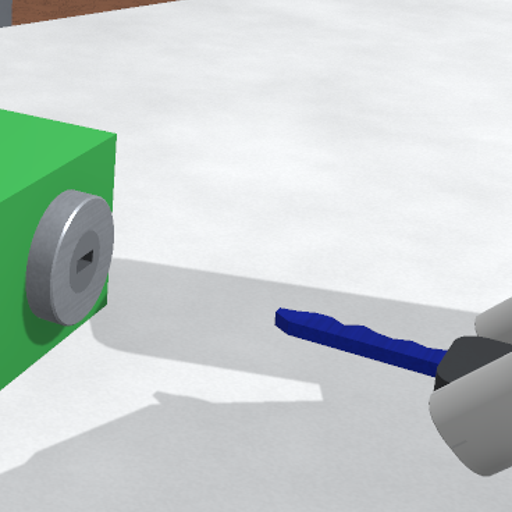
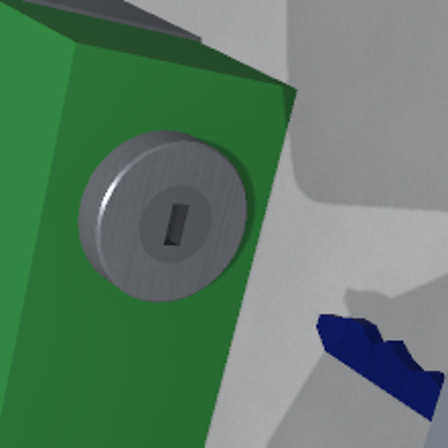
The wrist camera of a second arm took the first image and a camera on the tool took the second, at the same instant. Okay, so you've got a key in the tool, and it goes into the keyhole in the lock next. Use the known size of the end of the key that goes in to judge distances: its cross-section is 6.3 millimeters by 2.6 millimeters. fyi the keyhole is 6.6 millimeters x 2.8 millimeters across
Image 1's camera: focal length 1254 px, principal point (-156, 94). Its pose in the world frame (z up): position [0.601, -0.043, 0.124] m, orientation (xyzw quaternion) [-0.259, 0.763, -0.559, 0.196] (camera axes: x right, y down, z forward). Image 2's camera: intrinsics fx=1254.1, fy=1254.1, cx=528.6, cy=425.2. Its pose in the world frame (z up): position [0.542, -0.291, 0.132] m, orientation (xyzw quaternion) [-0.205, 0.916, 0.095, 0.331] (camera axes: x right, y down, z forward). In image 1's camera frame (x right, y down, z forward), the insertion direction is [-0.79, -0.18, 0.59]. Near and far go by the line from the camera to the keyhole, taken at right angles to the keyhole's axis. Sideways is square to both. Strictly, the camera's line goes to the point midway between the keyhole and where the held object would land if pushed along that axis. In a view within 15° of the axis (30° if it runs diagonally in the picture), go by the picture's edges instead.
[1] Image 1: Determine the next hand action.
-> It's lined up and straight, so push it straight in.
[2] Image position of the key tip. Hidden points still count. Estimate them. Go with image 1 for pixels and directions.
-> (276, 316)
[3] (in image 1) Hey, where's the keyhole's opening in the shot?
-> (84, 261)
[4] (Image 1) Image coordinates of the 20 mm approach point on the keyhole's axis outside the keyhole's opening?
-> (183, 289)
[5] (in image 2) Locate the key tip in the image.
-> (325, 320)
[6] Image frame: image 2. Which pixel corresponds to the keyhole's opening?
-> (176, 224)
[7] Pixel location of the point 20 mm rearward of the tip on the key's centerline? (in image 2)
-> (421, 383)
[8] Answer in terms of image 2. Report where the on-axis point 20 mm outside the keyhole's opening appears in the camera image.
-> (252, 273)
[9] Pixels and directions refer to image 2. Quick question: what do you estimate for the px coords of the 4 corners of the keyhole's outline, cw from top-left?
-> (173, 202), (189, 204), (179, 246), (163, 244)
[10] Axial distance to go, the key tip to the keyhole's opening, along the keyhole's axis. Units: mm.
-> 37.1 mm
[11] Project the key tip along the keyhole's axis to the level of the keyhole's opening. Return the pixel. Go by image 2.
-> (176, 224)
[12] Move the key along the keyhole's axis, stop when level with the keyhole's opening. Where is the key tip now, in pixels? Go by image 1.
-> (84, 261)
